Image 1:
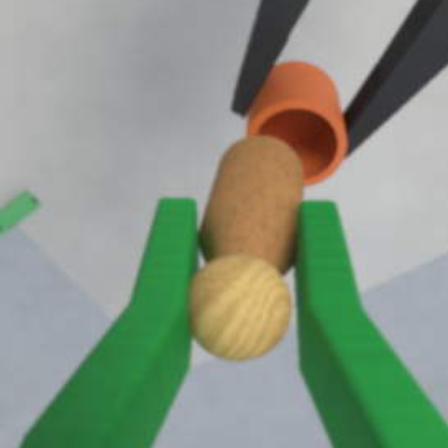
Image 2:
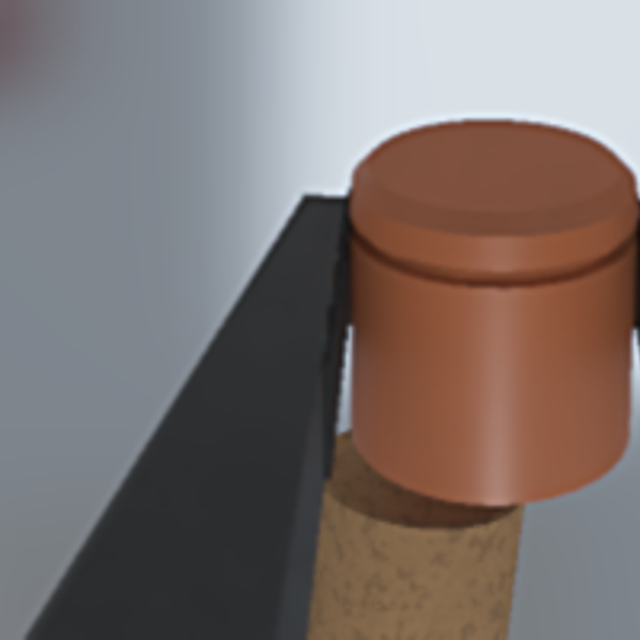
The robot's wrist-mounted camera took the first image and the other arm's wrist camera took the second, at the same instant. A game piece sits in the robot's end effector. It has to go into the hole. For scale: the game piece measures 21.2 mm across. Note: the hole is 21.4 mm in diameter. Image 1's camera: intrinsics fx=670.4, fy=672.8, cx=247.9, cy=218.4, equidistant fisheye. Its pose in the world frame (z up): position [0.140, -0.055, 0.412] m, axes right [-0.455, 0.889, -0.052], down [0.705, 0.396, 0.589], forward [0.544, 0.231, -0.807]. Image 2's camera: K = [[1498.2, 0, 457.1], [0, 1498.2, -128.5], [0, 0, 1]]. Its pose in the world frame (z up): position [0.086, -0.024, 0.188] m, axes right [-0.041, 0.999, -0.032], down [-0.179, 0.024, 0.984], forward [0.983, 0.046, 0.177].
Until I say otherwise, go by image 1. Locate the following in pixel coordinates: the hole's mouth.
(296, 145)

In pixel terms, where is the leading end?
(260, 174)

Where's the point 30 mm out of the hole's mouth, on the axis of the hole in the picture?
(299, 215)

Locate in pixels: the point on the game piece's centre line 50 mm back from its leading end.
(240, 292)

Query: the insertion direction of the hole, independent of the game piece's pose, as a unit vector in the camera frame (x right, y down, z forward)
[0.03, -0.60, 0.80]

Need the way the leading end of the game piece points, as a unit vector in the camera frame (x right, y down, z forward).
[0.09, -0.48, 0.87]

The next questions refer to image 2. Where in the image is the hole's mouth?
(490, 422)

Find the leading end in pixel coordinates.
(420, 468)

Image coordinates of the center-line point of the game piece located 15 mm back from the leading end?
(403, 612)

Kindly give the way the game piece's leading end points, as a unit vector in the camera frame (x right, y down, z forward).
[0.12, -0.99, -0.08]

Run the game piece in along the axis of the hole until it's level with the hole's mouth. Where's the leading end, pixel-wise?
(421, 385)

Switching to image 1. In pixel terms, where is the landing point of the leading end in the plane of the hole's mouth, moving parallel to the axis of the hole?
(261, 155)

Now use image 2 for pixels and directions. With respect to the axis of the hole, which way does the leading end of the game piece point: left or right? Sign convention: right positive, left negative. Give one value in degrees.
6

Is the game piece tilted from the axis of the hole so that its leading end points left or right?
Right

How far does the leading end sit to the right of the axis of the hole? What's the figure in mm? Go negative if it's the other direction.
-6.7

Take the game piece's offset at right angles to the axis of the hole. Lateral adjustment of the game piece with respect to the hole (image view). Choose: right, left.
Right

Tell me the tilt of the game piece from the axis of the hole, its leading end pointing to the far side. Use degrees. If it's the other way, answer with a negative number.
6

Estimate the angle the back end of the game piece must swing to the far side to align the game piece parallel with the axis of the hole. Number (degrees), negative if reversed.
6

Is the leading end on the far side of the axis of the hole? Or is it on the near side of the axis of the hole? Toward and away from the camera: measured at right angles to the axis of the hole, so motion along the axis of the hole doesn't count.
Far side

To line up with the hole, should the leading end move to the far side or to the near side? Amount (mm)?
Near side, 6.6 mm

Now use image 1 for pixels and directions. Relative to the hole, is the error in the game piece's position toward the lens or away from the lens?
Away from the lens

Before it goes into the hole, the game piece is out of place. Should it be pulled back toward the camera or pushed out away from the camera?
Pulled back
